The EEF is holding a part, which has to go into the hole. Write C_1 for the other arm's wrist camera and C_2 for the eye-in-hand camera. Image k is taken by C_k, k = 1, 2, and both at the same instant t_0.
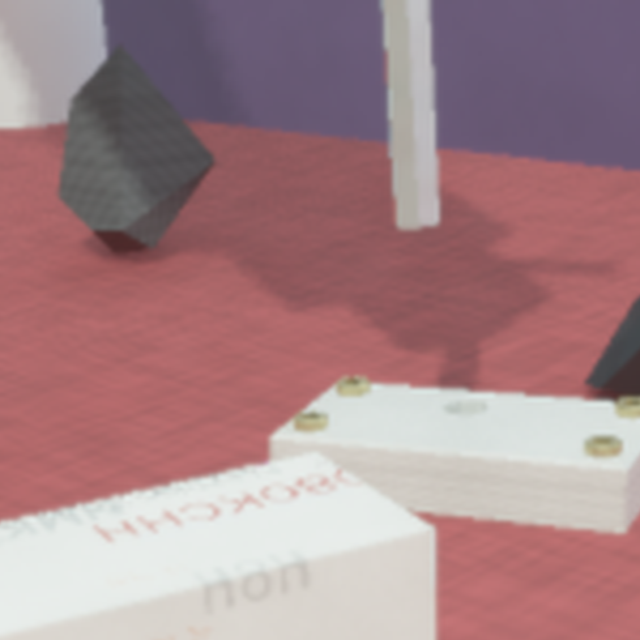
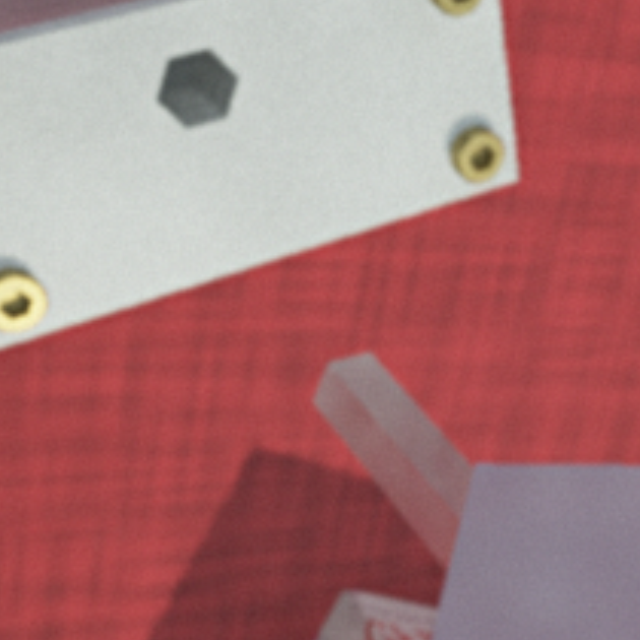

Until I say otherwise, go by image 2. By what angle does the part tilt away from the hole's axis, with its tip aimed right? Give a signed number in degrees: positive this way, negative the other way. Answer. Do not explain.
3.8

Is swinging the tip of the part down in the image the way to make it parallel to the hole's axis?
no

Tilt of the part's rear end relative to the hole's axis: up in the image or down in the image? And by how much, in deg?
4.4 deg up

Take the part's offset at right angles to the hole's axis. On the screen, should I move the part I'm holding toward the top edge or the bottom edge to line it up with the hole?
top

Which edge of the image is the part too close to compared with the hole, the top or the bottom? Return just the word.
bottom

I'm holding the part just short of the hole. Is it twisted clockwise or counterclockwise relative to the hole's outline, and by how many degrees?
Clockwise, 4.1 degrees.

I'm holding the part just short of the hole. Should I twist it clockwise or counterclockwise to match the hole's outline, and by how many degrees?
Counterclockwise, 4.1 degrees.
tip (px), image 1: (417, 224)
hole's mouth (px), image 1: (465, 408)
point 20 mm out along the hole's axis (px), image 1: (465, 296)
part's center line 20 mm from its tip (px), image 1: (410, 94)
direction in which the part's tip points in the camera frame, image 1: [0.10, 0.91, 0.41]
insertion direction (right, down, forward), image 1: [0.08, 0.87, 0.49]
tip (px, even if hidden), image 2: (352, 388)
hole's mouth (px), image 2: (198, 89)
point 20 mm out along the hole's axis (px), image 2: (280, 166)
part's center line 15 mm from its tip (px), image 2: (415, 463)
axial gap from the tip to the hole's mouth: 35.6 mm
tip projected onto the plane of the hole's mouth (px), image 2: (204, 229)
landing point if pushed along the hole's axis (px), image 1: (421, 434)

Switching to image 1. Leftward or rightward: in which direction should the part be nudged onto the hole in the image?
Rightward

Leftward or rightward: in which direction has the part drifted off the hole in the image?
Leftward
